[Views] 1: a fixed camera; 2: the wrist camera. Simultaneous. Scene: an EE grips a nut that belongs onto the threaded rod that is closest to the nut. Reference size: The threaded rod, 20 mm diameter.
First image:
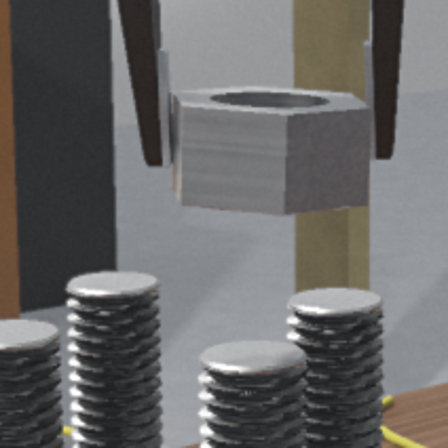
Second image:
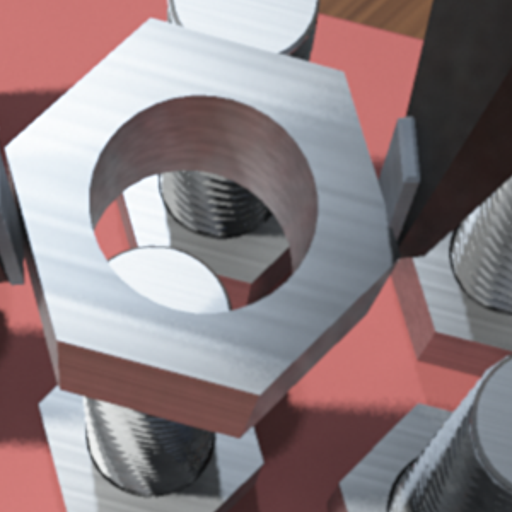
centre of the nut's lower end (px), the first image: [267, 196]
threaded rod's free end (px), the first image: [253, 353]
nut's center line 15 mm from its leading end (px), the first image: [269, 111]
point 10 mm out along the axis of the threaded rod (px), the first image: [252, 299]
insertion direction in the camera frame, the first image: [0.00, 0.98, 0.17]
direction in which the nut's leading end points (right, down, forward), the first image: [-0.04, 0.98, 0.17]
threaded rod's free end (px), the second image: [154, 318]
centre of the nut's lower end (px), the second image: [190, 267]
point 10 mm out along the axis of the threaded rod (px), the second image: [155, 291]
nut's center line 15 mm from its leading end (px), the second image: [202, 210]
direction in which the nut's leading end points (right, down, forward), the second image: [-0.07, 0.18, 0.98]
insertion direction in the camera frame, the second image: [-0.03, 0.18, 0.98]
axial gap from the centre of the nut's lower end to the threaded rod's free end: 2.96 cm
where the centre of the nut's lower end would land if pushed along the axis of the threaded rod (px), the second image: [182, 351]
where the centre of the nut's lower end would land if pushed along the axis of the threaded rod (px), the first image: [269, 359]
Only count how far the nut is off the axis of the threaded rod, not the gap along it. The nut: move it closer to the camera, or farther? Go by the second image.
Farther
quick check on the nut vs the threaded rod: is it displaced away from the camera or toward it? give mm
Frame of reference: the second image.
toward the camera, 3.9 mm
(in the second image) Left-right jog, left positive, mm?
3.6 mm
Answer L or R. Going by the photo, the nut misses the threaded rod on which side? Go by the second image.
R
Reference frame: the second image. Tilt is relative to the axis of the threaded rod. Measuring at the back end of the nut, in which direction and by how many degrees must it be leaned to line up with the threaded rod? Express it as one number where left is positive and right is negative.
+2°
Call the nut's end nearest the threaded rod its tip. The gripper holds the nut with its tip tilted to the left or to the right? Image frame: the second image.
The tip is tilted to the left.
